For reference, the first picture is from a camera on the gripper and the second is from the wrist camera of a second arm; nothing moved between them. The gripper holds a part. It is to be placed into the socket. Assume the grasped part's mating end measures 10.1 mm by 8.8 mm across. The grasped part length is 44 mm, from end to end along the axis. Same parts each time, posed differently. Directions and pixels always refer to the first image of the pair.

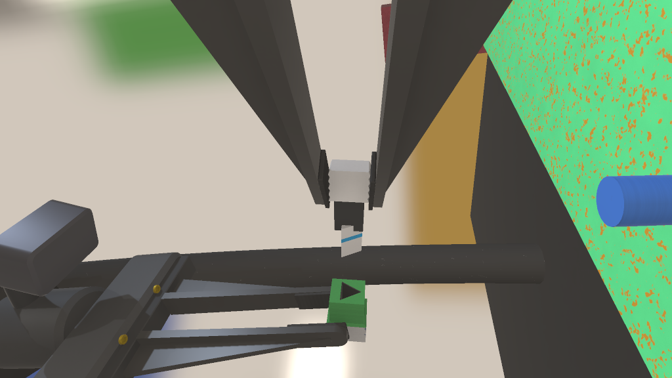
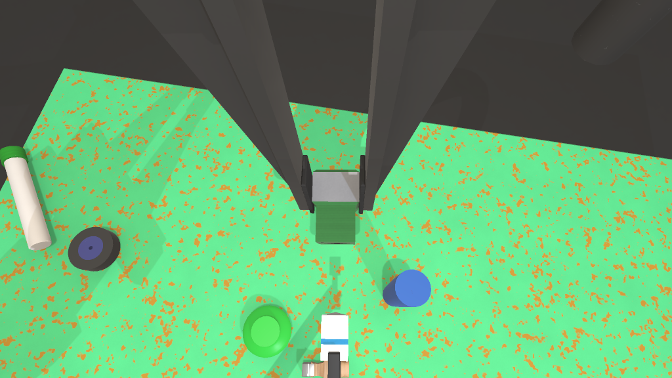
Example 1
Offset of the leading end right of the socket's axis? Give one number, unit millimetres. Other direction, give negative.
0.0
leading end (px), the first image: (348, 250)
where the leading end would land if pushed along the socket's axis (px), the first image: (347, 291)

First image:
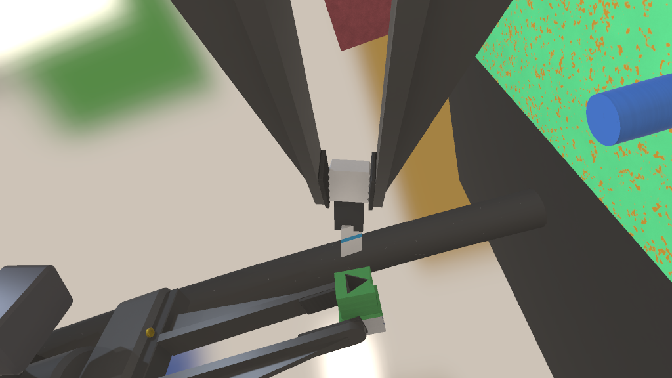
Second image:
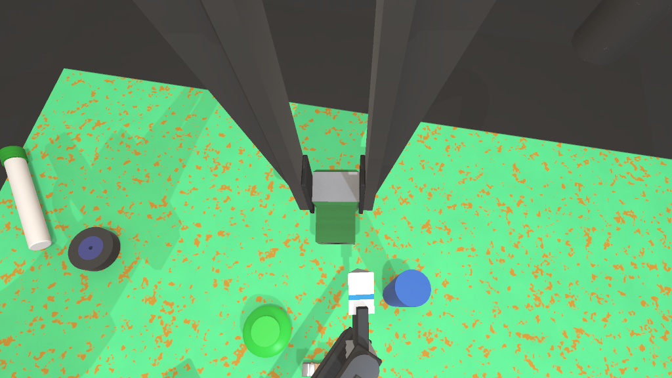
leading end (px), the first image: (348, 250)
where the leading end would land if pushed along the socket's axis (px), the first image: (352, 266)

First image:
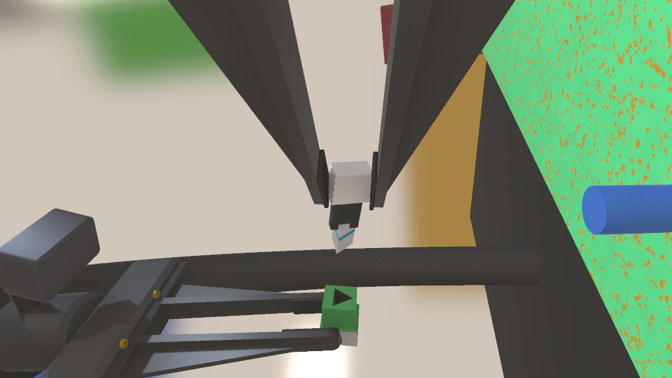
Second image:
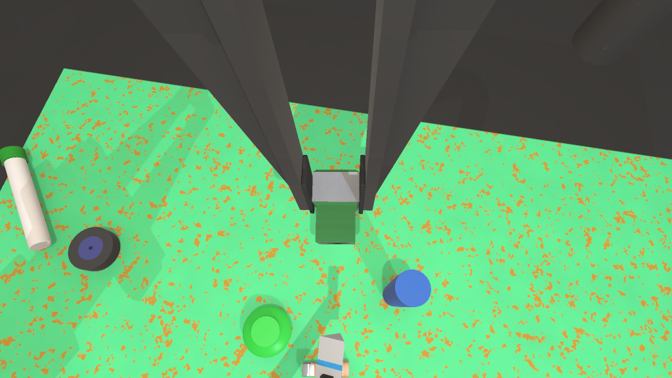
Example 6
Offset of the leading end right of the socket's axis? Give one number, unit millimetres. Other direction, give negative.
0.0
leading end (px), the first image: (340, 245)
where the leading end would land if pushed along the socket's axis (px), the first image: (340, 297)

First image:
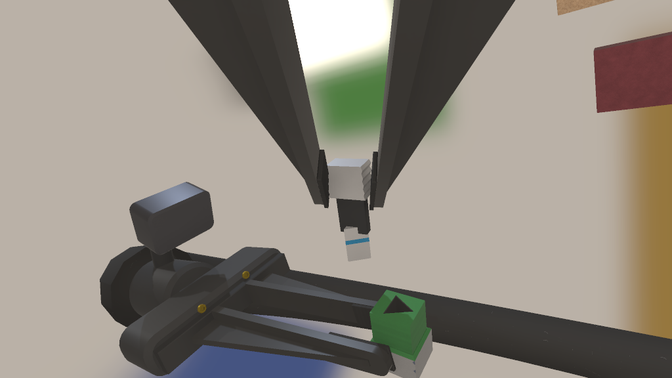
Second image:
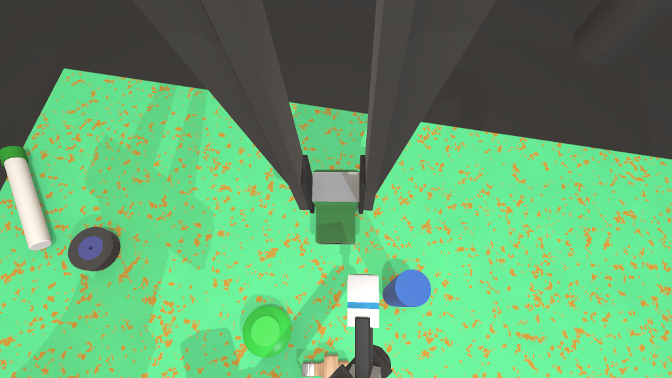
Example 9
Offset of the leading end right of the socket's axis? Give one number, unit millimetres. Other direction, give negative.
-13.5
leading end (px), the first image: (358, 256)
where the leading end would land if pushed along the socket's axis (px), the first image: (361, 278)

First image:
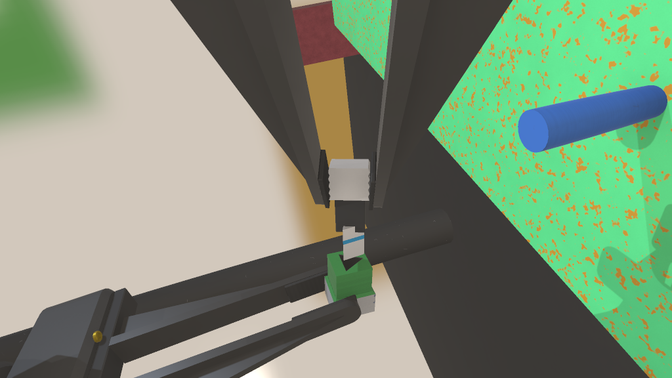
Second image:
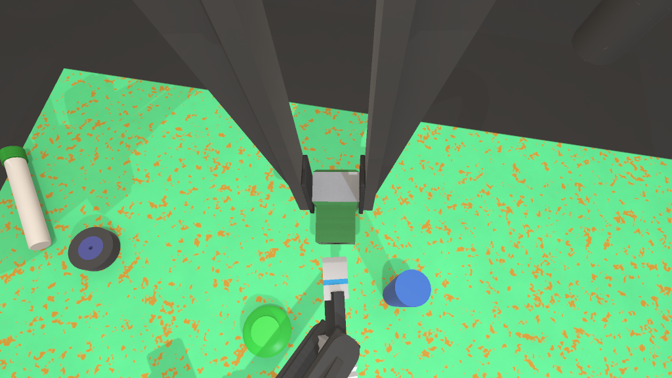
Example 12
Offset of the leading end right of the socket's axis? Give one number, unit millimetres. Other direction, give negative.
0.7
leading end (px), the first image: (351, 253)
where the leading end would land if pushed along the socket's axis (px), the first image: (350, 263)

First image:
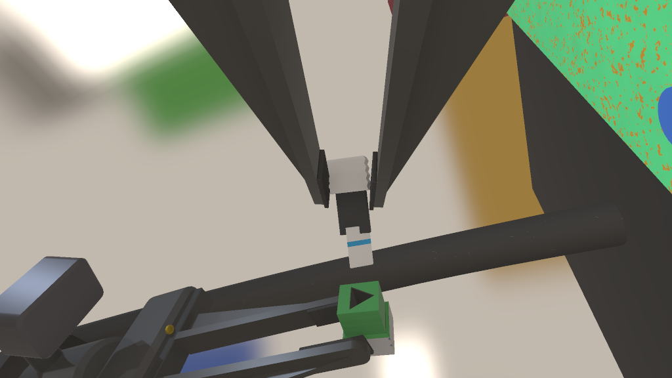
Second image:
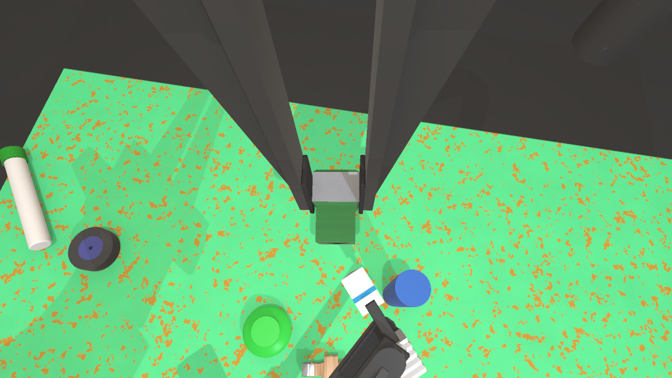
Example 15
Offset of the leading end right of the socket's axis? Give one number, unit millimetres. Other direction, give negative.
4.5
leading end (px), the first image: (359, 265)
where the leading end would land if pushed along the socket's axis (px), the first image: (365, 284)
